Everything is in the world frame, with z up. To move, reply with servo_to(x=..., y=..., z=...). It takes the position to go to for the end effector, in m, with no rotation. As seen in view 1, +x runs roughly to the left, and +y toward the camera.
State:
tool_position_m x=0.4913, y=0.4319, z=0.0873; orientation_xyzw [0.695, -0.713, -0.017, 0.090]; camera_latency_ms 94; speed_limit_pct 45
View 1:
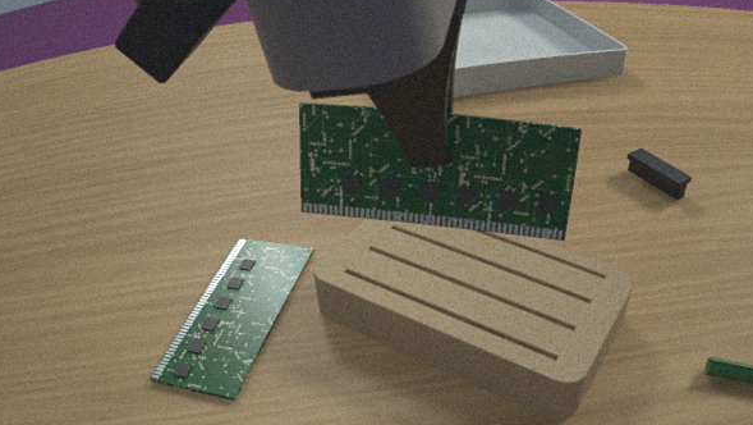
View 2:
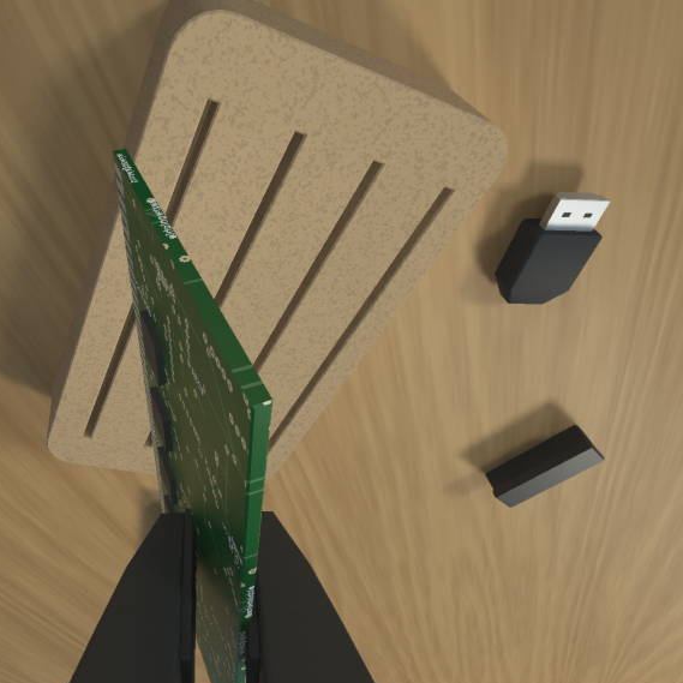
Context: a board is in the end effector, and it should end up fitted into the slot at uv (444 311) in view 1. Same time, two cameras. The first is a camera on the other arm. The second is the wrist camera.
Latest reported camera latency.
94 ms
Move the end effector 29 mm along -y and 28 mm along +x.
servo_to(x=0.5193, y=0.4029, z=0.0873)
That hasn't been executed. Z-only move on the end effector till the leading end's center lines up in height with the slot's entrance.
servo_to(x=0.4913, y=0.4319, z=0.0472)
